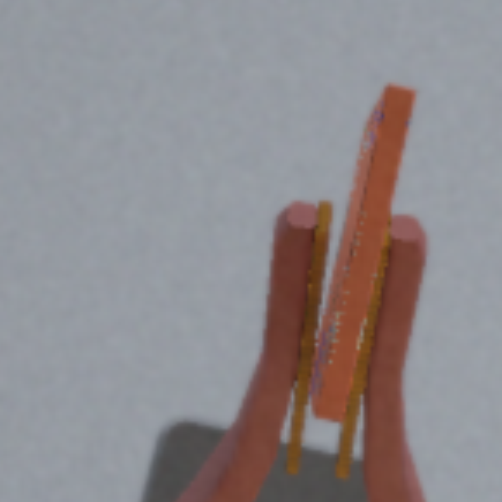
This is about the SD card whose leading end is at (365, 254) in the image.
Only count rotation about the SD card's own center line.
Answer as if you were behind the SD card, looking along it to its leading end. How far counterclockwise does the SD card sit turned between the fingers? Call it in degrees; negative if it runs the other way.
+6
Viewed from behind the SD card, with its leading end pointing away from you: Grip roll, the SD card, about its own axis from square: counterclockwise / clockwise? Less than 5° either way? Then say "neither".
counterclockwise
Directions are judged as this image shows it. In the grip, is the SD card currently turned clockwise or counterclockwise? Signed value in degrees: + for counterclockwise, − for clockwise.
-6
